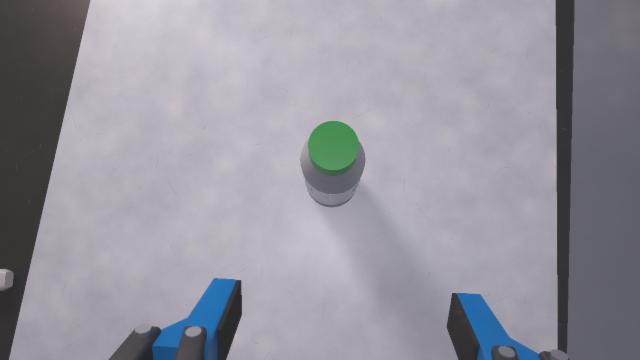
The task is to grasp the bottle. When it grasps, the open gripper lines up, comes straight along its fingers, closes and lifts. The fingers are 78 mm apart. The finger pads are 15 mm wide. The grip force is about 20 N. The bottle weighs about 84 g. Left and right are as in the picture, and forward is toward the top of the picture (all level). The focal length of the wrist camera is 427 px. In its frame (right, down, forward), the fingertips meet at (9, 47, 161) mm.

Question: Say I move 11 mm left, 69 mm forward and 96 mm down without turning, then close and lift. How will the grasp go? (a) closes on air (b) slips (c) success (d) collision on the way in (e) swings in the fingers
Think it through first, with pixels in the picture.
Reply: Open fingertips: (258, 171) and (382, 178)
Their height above the table: 69 mm
Way in: clear.
The fingers overlap it by 22 mm from their tips.
Width at the pads: 39 mm
Once gripped, the pads press on it about 15° from head-on.
Weight: about 84 g
Center of mass: (332, 168)
The pads can hold that.
Answer: c

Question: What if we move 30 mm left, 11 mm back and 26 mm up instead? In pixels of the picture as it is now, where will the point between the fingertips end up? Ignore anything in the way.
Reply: (251, 348)

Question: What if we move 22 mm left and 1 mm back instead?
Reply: (285, 306)
